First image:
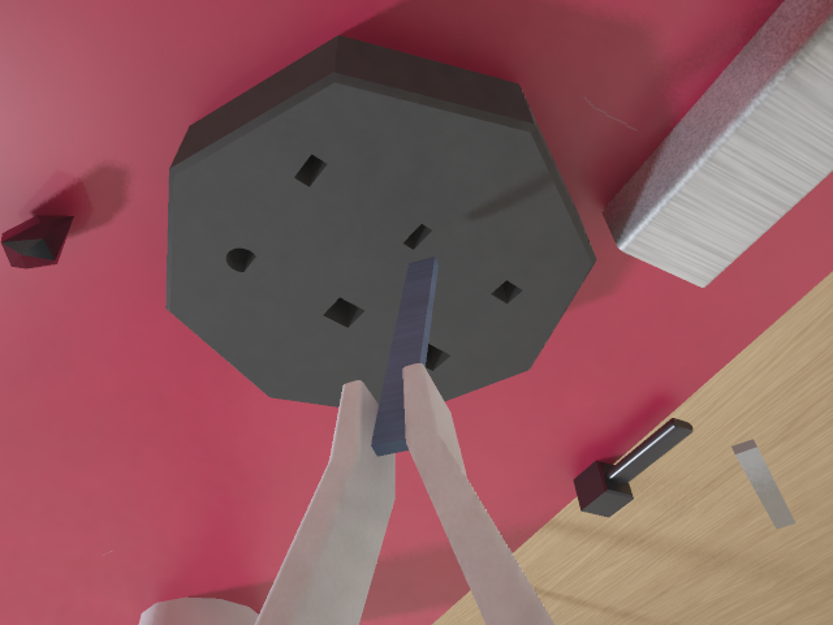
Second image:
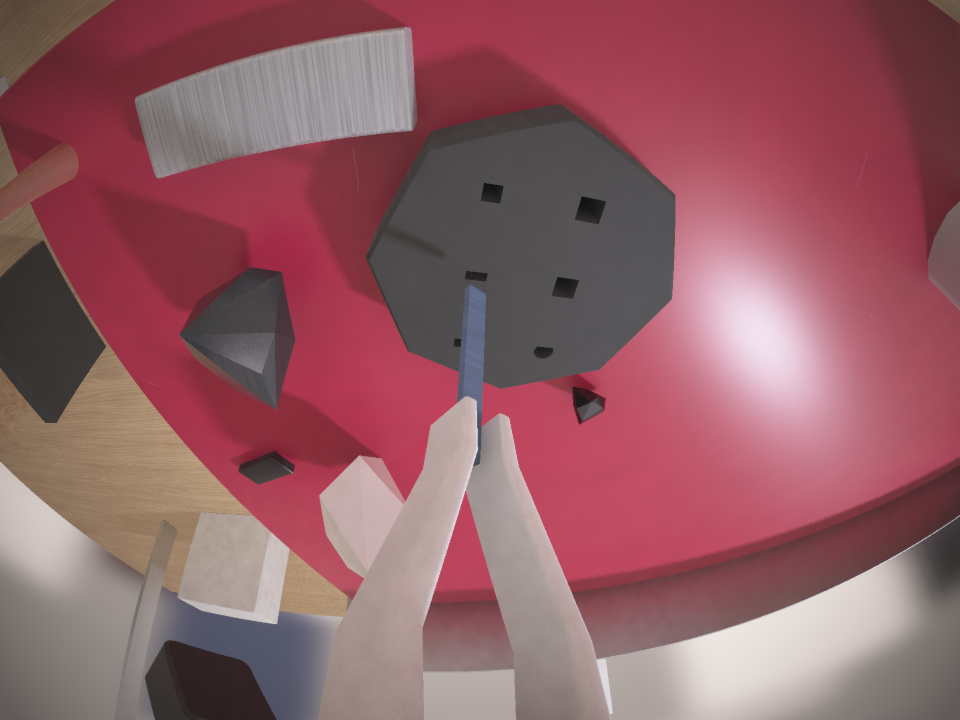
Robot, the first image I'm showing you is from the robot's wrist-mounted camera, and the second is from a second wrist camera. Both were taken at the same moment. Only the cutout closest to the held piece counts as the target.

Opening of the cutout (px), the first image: (417, 236)
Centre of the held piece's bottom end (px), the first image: (423, 264)
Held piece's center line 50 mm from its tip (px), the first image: (401, 392)
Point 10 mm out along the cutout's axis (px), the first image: (419, 259)
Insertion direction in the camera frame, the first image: [-0.04, -0.68, 0.73]
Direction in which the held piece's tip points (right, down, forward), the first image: [0.10, -0.56, 0.82]
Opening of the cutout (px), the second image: (476, 276)
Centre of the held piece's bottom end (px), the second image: (475, 291)
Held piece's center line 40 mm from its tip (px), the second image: (470, 386)
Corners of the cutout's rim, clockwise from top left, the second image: (466, 270), (487, 273), (486, 281), (464, 279)
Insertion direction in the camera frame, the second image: [-0.04, -0.68, 0.73]
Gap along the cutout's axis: 11.8 mm
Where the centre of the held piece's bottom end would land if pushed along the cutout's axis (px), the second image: (474, 274)
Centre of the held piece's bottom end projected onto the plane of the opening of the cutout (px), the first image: (421, 236)
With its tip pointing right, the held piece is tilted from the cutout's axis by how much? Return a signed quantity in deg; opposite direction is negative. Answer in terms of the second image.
+4
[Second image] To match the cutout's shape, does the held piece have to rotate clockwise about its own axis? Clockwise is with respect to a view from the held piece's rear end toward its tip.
No
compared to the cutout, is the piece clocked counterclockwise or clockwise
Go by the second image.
clockwise
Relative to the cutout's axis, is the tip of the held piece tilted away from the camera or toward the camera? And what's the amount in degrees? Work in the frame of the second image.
Toward, 11°
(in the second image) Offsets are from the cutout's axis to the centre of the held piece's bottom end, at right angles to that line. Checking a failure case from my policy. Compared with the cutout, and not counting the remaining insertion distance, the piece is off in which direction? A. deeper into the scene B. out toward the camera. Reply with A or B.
B
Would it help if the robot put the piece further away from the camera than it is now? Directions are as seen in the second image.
Yes
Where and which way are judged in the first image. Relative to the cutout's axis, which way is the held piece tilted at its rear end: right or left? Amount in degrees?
Left, 7°
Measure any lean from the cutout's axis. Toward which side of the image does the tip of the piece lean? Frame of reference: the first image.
Right
